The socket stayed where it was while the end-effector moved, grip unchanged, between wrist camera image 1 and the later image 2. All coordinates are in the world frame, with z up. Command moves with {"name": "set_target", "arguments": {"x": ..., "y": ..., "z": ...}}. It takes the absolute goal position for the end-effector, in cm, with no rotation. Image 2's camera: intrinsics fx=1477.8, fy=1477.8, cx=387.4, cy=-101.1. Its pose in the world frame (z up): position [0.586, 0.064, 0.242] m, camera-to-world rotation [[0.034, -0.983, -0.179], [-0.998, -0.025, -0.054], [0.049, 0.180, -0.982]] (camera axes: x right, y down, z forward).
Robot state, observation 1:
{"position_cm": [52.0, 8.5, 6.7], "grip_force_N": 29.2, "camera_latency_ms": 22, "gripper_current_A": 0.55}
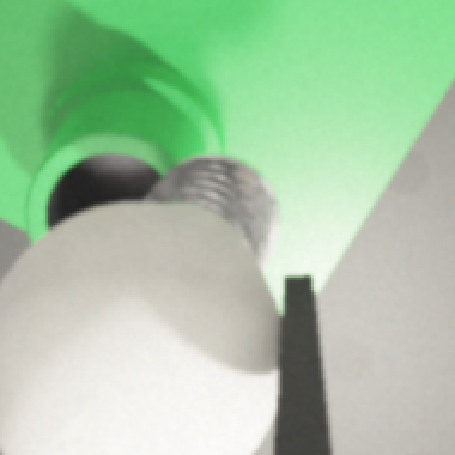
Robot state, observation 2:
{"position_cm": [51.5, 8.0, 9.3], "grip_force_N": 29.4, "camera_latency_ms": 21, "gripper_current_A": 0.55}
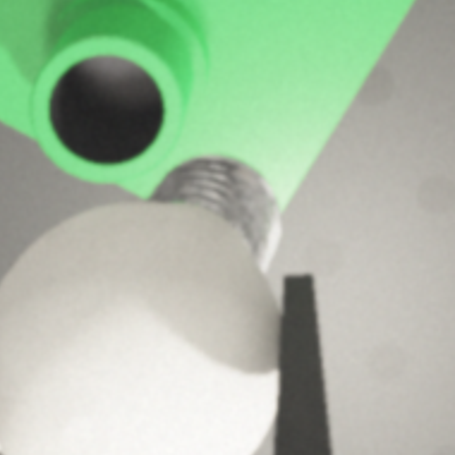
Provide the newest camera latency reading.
21 ms
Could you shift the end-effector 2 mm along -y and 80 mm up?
{"name": "set_target", "arguments": {"x": 51.5, "y": 7.8, "z": 17.3}}
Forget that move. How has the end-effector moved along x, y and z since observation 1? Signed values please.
[-0.5, -0.5, 2.6]
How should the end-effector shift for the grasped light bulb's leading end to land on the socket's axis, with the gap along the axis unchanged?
{"name": "set_target", "arguments": {"x": 51.6, "y": 9.9, "z": 9.3}}
